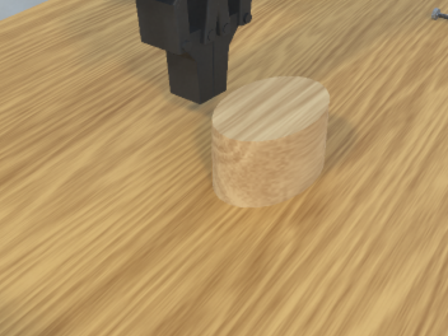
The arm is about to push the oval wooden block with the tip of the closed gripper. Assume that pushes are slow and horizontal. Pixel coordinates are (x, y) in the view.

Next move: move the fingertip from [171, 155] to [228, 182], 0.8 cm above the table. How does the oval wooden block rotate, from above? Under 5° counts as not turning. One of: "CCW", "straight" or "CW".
CCW

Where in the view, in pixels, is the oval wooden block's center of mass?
[271, 138]
